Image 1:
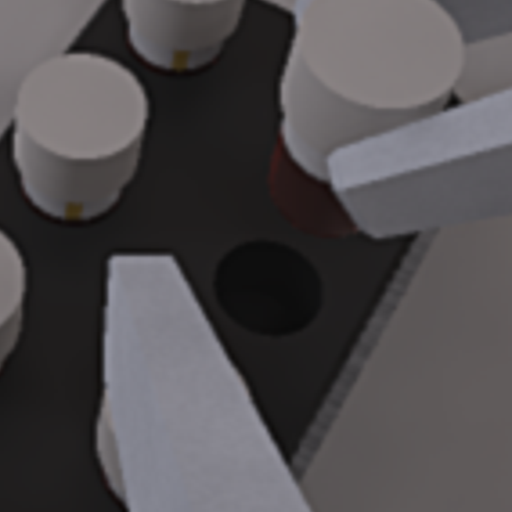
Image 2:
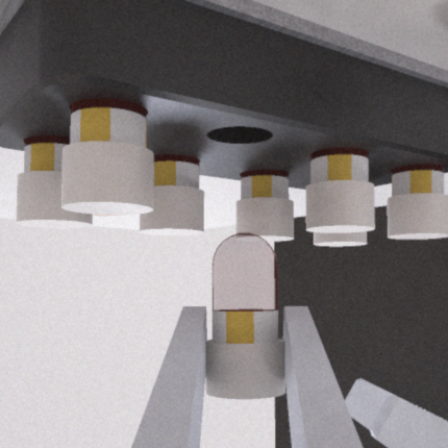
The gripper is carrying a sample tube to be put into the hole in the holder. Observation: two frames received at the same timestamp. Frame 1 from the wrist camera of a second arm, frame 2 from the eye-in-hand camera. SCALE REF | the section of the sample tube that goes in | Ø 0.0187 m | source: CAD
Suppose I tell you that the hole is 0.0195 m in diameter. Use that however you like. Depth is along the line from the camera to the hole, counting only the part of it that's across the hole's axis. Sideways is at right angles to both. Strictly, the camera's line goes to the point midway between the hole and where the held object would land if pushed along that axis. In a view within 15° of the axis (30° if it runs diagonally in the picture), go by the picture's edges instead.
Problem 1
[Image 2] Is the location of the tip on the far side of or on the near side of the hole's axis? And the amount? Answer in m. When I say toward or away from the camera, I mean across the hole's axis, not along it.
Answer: 0.0028 m to the near side
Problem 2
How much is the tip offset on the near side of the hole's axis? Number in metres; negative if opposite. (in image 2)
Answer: 0.0028
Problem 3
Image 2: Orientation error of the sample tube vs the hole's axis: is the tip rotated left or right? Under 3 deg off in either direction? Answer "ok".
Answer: ok
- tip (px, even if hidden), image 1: (318, 208)
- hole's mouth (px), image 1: (268, 287)
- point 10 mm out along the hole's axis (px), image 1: (278, 259)
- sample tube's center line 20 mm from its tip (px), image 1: (343, 140)
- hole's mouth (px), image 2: (239, 135)
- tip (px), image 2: (244, 233)
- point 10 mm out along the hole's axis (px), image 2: (239, 169)
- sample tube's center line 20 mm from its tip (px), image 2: (244, 303)
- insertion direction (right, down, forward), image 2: [0.00, -1.00, 0.07]
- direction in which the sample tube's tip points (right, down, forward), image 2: [-0.01, -1.00, 0.06]
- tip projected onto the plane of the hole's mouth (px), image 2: (244, 132)
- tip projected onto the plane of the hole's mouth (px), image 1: (285, 293)
